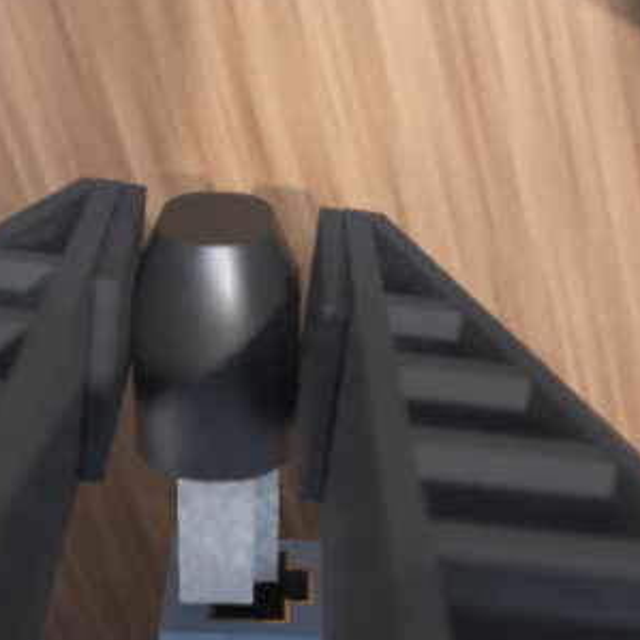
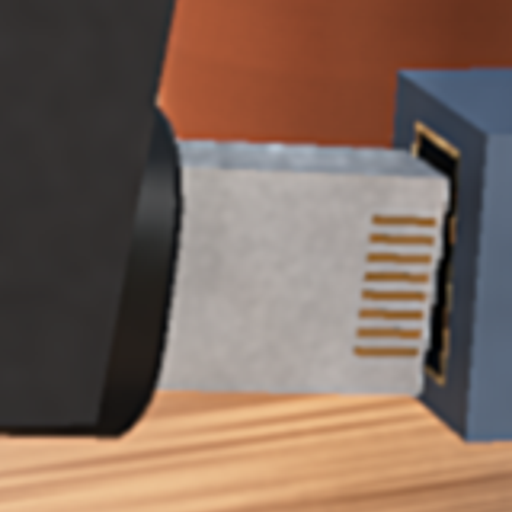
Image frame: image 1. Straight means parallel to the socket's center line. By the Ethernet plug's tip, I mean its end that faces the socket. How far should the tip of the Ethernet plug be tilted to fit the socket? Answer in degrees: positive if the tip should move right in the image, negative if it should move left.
-2°
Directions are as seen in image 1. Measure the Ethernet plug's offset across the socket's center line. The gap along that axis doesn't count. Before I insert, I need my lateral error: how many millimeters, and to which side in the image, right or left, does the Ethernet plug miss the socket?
3.0 mm, left
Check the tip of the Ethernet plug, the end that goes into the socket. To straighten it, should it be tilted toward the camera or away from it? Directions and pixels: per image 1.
Toward the camera
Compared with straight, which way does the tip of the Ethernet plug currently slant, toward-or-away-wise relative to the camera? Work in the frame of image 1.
Away from the camera
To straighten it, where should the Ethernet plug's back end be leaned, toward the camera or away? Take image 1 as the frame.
It should be leaned away from the camera.
